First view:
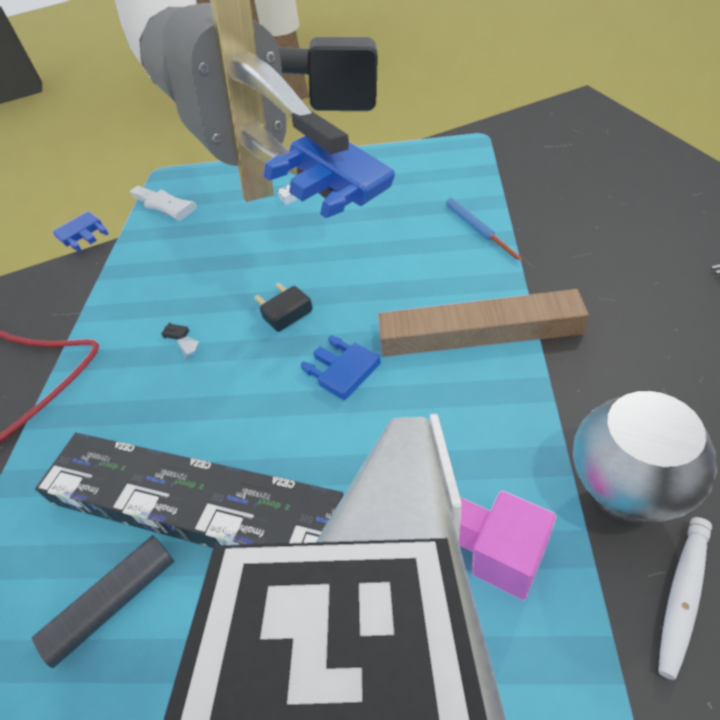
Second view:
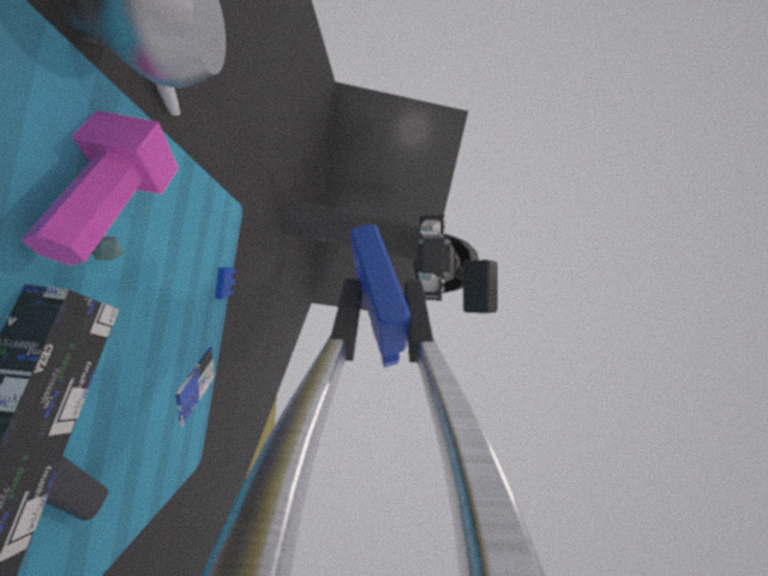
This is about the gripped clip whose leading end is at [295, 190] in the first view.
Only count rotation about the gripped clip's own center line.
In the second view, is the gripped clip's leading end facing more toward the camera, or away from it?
away

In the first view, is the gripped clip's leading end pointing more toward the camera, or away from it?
toward

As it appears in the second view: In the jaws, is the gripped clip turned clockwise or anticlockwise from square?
anticlockwise

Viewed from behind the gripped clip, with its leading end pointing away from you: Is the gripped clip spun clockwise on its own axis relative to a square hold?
no
